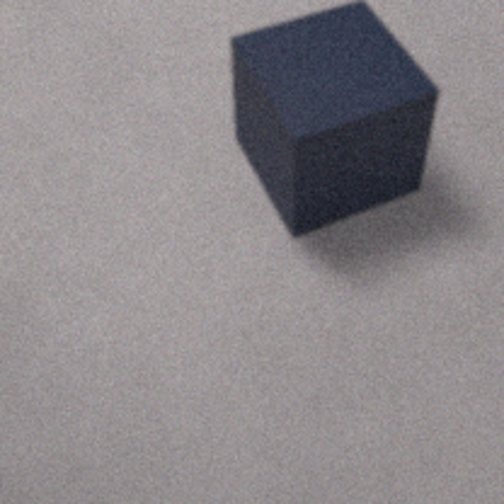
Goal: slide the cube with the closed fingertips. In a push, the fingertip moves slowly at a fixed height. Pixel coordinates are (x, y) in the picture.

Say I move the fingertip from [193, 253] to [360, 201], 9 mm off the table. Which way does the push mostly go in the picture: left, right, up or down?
right

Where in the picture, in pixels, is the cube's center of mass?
[328, 116]

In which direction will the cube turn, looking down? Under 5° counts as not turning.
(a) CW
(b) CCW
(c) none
b
